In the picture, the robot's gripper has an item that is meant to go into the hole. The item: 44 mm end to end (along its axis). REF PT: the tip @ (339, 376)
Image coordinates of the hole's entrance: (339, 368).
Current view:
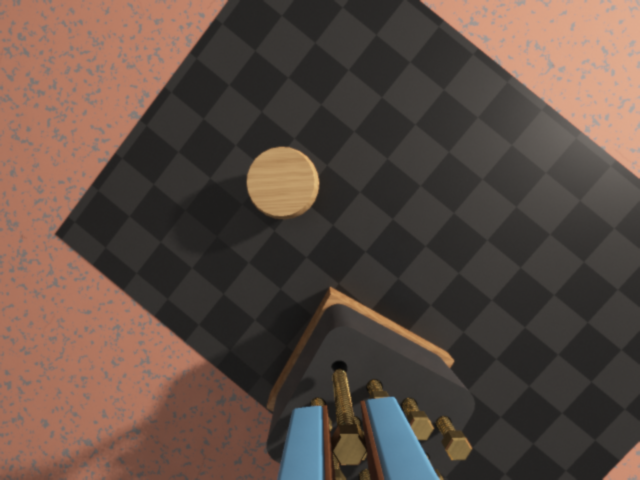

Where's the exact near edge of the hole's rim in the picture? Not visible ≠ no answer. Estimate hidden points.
(338, 360)

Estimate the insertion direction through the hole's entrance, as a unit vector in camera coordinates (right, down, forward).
[-0.01, -0.09, 1.00]

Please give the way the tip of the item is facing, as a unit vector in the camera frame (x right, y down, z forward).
[-0.01, -0.09, 1.00]

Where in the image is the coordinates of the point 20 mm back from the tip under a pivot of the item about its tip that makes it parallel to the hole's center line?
(343, 403)

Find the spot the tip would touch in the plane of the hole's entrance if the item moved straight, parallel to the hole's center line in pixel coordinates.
(338, 367)

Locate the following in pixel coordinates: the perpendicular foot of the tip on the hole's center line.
(340, 377)

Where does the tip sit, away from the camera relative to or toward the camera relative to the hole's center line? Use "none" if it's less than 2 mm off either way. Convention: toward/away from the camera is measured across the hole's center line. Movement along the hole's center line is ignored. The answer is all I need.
none

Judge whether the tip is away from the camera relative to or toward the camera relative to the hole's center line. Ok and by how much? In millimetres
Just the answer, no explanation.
toward, 0.6 mm

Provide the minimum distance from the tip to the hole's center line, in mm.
0.7 mm

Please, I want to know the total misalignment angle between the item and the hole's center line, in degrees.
0°
